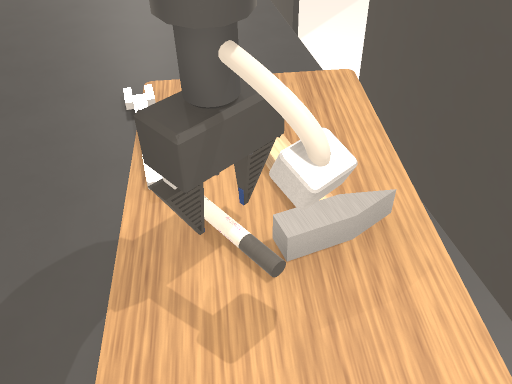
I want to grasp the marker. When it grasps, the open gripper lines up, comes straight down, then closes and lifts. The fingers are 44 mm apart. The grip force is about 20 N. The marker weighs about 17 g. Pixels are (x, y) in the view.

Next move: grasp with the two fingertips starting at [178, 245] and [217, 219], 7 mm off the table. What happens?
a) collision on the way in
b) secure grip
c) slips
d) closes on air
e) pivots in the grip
a
